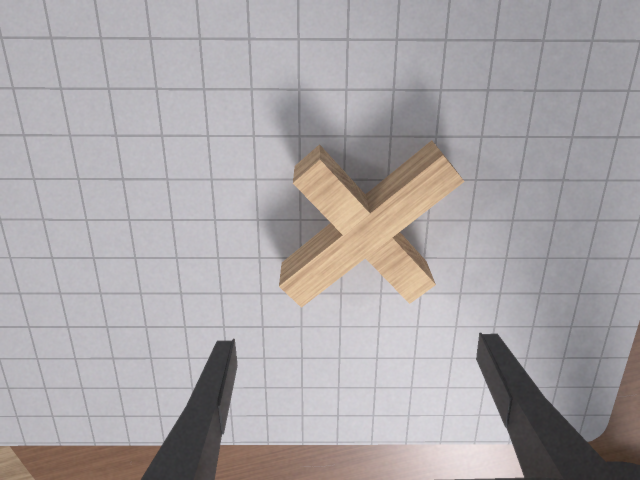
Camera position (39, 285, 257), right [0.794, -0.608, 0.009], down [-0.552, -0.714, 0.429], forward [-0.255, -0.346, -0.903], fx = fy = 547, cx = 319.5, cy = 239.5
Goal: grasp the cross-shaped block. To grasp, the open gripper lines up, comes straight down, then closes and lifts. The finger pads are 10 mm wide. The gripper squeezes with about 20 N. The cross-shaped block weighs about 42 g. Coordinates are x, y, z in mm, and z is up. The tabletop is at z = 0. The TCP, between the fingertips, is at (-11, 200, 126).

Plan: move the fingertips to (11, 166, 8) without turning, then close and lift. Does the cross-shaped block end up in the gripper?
No.

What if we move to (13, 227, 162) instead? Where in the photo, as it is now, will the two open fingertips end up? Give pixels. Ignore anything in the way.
(213, 320) and (557, 311)

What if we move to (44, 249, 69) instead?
(285, 70) and (498, 64)
